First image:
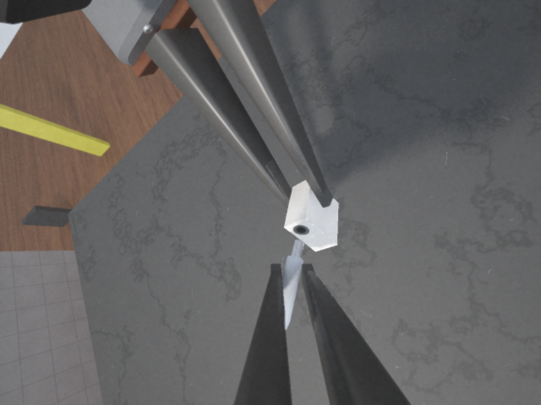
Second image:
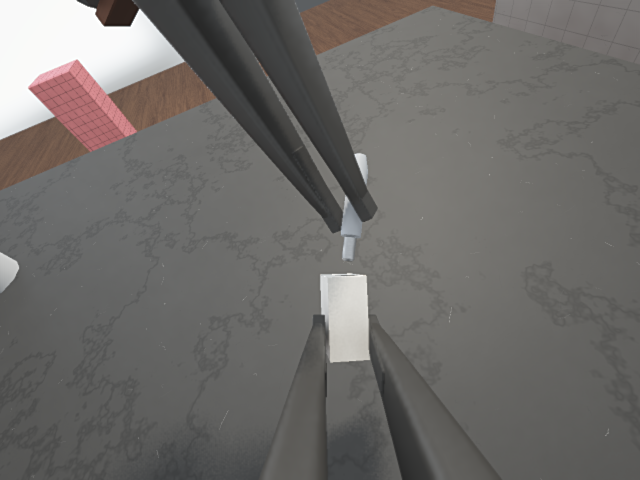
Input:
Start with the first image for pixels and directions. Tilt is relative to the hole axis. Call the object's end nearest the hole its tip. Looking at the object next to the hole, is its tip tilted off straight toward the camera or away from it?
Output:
Its tip is tilted off toward the camera.
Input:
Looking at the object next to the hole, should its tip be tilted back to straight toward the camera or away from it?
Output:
Its tip should be tilted back away from the camera.
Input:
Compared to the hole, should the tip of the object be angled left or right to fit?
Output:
Left.
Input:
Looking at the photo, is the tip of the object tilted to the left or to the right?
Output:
To the right.
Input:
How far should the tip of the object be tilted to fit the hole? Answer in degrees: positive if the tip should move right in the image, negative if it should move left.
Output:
-4°
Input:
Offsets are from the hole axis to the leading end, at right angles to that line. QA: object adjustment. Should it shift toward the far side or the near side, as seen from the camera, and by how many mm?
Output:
Near side, 2 mm
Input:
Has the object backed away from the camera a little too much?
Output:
Yes
